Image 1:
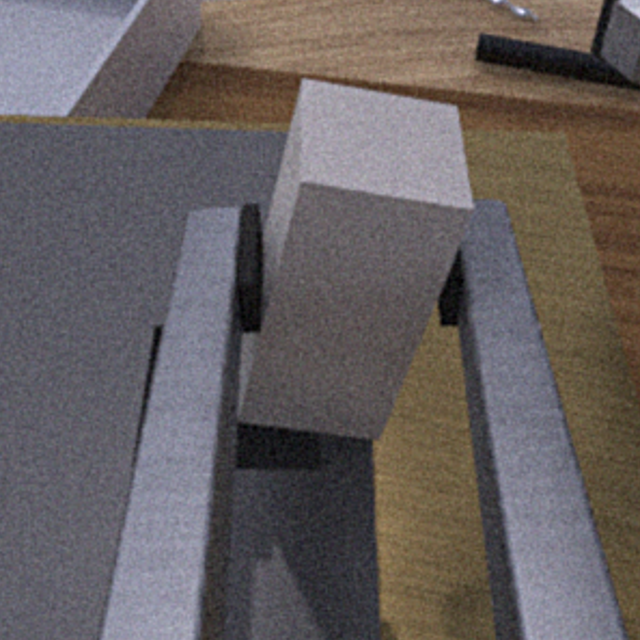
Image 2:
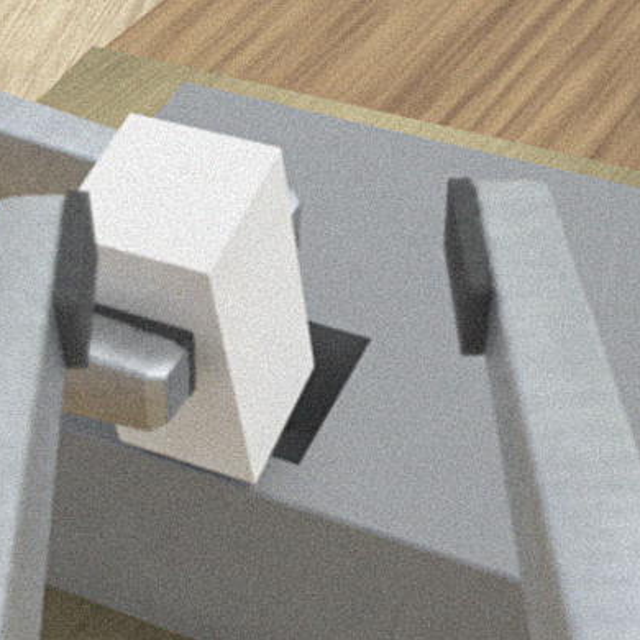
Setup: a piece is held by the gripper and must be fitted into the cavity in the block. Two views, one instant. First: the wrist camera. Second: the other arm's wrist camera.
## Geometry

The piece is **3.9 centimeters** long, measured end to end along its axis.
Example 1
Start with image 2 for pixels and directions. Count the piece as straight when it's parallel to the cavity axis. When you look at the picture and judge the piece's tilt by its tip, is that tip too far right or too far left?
The tip is too far right.
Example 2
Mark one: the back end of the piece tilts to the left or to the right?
left
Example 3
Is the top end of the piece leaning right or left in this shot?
Left.
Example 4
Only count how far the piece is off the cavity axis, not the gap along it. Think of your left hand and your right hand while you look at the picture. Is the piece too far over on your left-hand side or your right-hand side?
It's too far over on the left-hand side.
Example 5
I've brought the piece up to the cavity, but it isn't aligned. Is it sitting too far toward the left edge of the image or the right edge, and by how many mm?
The left edge, 4 mm
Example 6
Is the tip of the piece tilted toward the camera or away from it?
away
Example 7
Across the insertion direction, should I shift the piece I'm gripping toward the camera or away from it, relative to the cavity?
I should shift it away from the camera.
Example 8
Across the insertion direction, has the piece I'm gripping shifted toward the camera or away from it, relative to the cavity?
It has shifted toward the camera.
